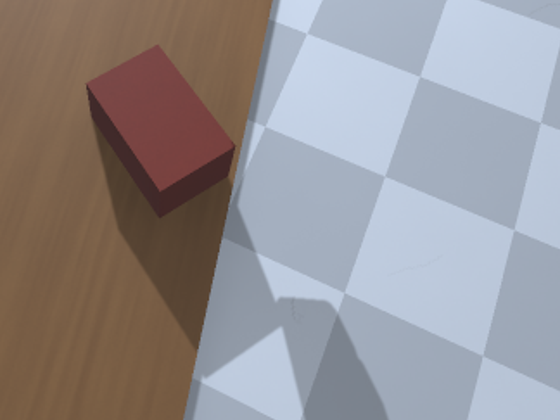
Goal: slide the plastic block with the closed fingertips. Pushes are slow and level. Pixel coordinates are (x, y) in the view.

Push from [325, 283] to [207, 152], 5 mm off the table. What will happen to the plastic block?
It slides, and turns counterclockwise by about 15° (seen from above).
